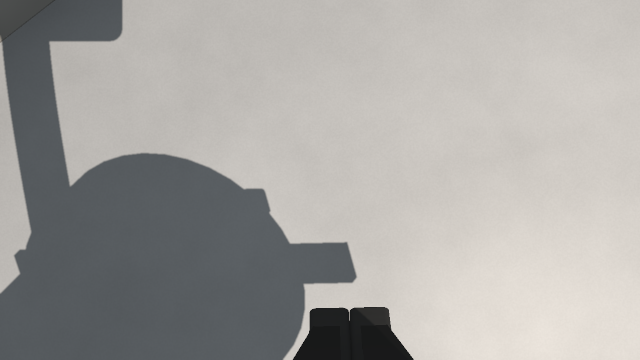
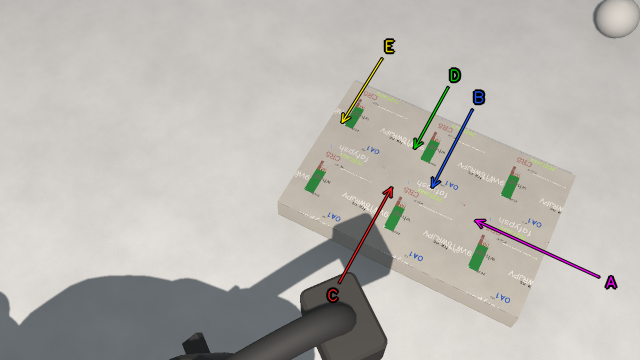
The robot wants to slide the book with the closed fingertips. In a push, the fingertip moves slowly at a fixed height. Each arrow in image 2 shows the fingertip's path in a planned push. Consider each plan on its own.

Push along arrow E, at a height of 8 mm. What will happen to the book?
It slides, and turns counterclockwise by about 20° (seen from above).

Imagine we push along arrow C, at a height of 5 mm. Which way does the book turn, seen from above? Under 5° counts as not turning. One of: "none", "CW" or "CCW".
CW
